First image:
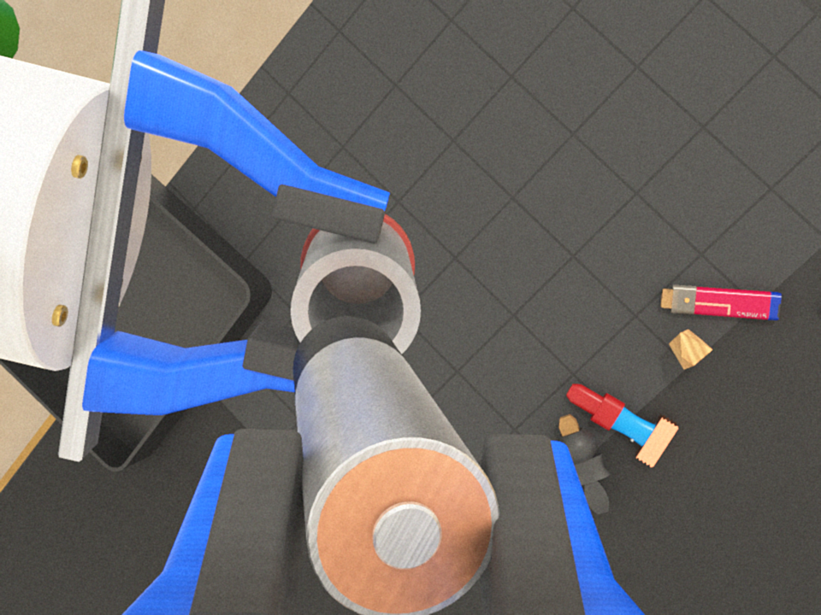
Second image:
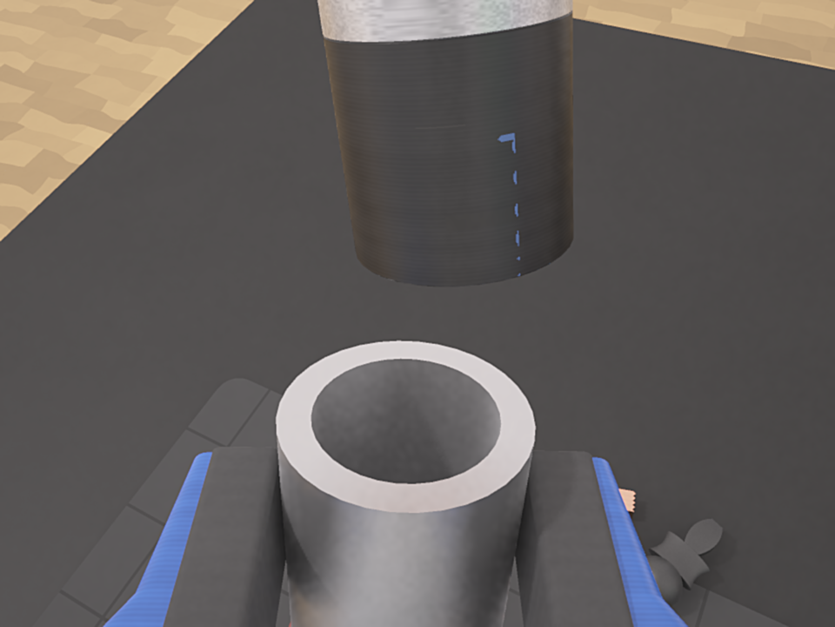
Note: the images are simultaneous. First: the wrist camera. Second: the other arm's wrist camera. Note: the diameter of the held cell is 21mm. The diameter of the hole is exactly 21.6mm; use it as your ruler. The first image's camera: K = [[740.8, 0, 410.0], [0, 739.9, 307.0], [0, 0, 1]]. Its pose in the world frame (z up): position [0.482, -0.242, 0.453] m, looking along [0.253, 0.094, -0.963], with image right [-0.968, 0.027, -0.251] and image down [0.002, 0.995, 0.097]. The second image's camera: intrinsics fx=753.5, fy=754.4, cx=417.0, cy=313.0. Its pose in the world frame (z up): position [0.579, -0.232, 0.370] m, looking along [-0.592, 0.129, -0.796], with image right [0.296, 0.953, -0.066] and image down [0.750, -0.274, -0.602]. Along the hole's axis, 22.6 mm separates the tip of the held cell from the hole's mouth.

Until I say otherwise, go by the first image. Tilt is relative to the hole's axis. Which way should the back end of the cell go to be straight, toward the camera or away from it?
Away from the camera, by 7°.
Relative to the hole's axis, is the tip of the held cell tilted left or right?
Left
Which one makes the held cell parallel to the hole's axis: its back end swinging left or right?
Left
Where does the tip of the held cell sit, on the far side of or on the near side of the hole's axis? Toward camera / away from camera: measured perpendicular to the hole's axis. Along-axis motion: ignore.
Far side
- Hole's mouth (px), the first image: (356, 312)
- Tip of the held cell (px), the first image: (346, 367)
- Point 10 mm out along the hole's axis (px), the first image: (355, 326)
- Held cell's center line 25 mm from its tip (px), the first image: (360, 405)
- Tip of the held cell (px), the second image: (463, 241)
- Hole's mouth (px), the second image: (406, 414)
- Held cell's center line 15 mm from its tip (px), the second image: (451, 83)
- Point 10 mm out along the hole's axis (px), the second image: (409, 342)
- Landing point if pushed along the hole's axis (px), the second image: (448, 419)
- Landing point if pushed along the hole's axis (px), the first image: (348, 330)
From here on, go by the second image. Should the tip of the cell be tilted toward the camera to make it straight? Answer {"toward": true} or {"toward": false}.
{"toward": false}
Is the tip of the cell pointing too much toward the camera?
Yes
